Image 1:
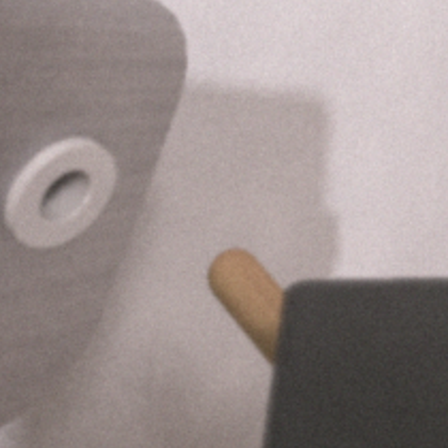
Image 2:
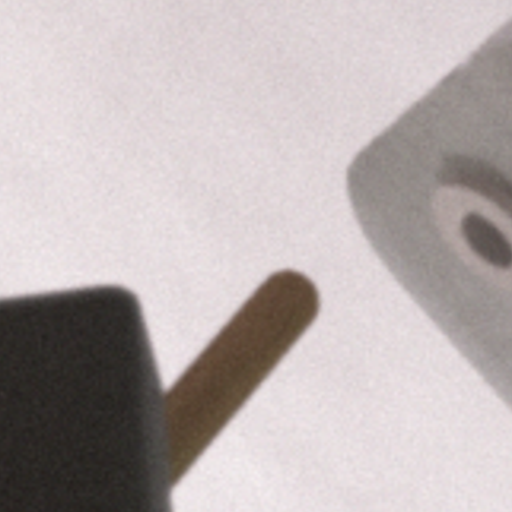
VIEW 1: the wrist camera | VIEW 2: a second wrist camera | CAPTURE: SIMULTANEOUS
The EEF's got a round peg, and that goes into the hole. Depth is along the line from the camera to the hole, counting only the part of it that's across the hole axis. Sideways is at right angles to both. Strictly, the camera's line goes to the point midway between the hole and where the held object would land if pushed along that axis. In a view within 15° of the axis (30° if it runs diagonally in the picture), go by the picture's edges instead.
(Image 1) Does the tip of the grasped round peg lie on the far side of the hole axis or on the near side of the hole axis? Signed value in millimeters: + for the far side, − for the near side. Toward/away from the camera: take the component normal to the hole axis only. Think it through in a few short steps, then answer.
Image 1: tip at (220, 258), hole at (67, 196)
Image 2: tip at (305, 280), hole at (485, 240)
Let g be the gap along the axis, d the offset away from image 1's camera, and s the offset downward in image 1
s ≈ -3.4 mm
In image 1 it looks 11.9 mm out along the axis: 0.76 g + 0.65 d + 0.02 s = 11.9
In image 2 it looks 10.0 mm out along the axis: 0.88 g - 0.31 d - 0.37 s = 10.0
Solving: g = 11.6 mm, d = 4.8 mm
Final answer: 4.8
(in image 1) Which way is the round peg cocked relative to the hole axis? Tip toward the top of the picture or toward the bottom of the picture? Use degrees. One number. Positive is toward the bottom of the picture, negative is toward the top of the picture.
-9
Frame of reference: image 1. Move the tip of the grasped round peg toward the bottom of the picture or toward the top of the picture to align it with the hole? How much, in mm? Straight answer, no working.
3.4 mm down
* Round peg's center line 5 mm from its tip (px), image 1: (256, 302)
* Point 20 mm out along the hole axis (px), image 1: (239, 338)
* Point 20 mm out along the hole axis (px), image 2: (279, 438)
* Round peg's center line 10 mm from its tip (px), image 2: (213, 388)
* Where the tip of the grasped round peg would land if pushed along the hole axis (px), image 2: (423, 173)
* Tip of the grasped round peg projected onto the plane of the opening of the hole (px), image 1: (126, 186)
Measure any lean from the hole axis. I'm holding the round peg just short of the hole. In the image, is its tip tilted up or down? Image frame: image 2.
Up
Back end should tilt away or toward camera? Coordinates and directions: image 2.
away
